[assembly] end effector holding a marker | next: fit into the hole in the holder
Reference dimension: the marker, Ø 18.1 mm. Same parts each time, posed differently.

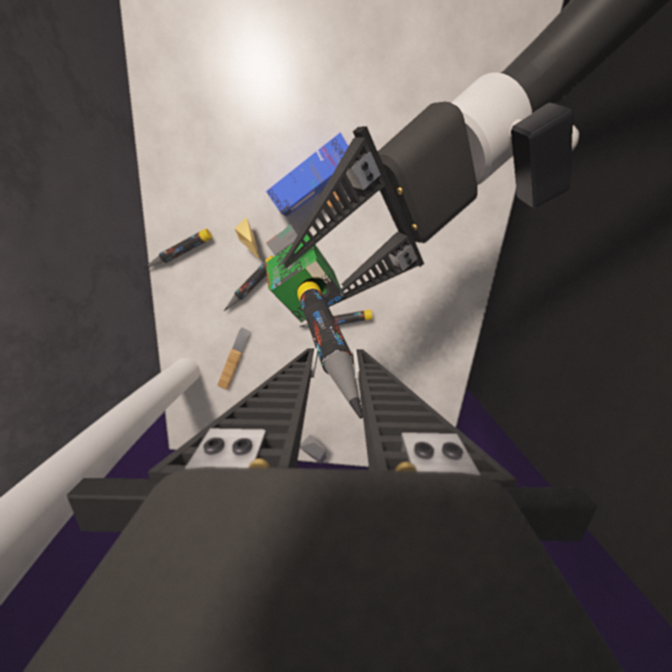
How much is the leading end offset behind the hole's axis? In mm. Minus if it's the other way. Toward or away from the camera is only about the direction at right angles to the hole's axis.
-1

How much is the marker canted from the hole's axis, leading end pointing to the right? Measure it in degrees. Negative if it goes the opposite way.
-4

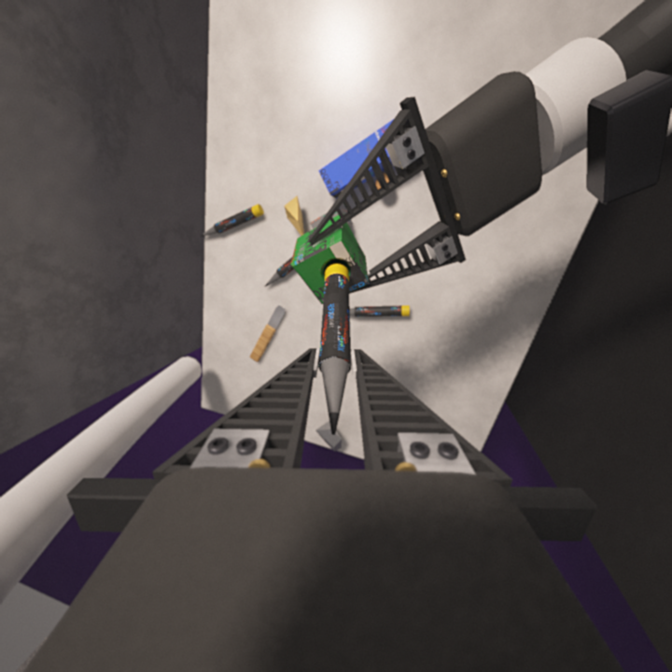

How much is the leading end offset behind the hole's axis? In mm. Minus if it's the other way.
0

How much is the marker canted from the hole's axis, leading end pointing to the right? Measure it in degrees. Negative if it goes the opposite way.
0

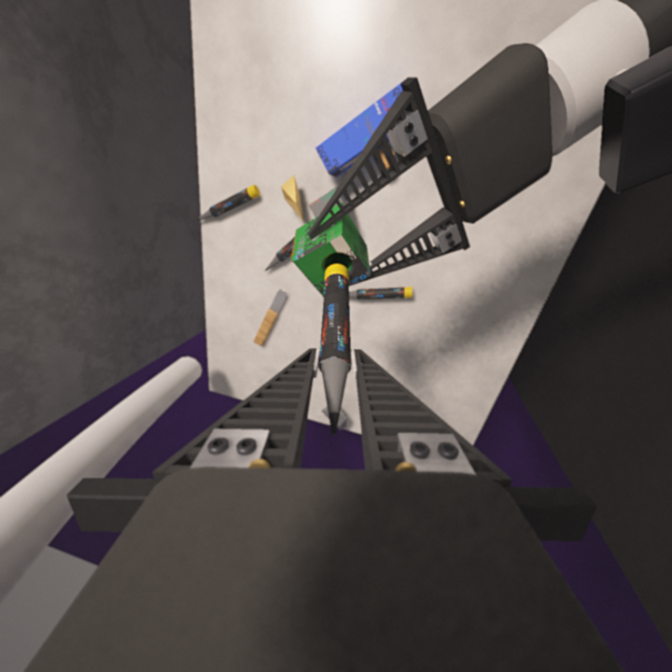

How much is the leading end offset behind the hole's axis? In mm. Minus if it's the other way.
5

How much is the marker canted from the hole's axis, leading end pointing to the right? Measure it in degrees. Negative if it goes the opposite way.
1
